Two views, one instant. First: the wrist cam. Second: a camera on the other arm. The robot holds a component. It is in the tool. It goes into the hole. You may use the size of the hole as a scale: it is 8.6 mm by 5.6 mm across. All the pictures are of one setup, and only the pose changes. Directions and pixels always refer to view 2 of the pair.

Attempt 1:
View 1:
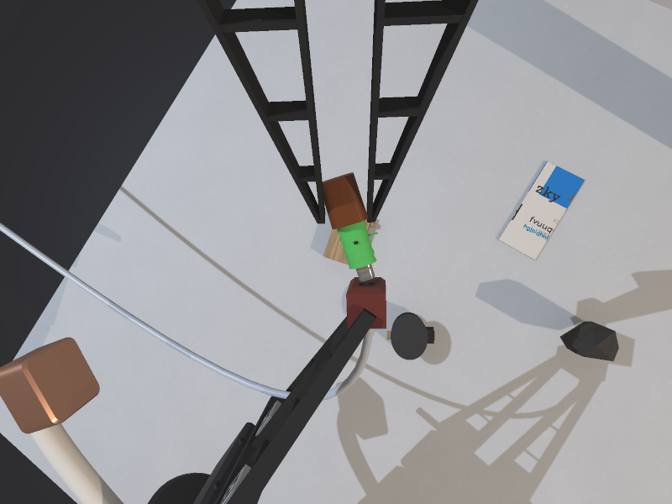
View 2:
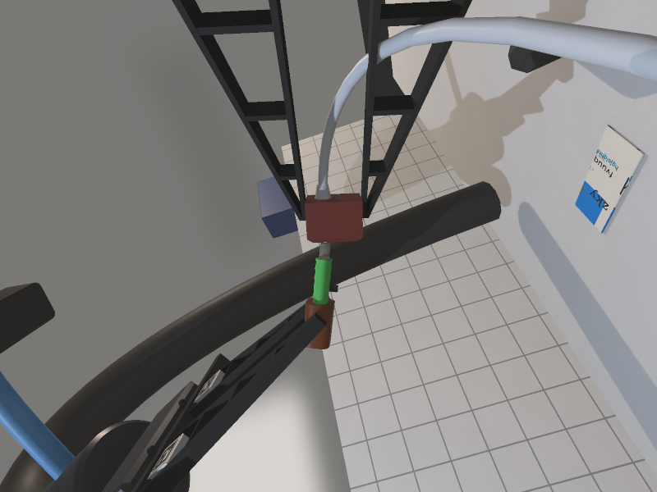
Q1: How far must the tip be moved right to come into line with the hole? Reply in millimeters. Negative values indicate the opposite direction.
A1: 0

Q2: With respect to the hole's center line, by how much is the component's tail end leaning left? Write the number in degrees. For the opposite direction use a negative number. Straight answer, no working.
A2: 8

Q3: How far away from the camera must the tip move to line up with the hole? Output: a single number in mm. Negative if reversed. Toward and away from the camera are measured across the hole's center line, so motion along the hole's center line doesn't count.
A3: 0
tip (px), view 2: [325, 243]
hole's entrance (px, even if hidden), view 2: [325, 237]

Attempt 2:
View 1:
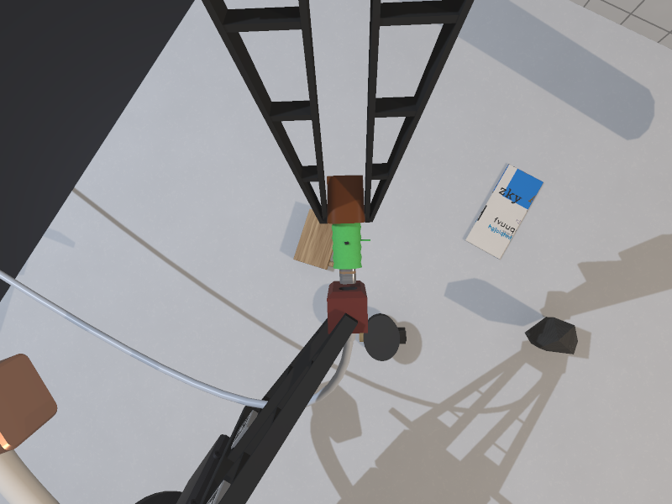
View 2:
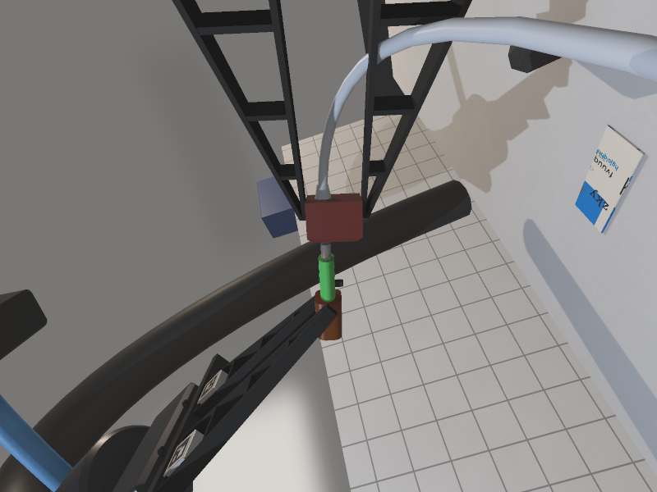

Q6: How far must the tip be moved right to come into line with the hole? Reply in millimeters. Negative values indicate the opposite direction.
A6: 0

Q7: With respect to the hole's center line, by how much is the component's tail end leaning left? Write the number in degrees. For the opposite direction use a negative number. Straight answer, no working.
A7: 0

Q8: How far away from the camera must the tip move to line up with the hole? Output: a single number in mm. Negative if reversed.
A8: 0
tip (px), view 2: [325, 242]
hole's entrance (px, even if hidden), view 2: [325, 237]
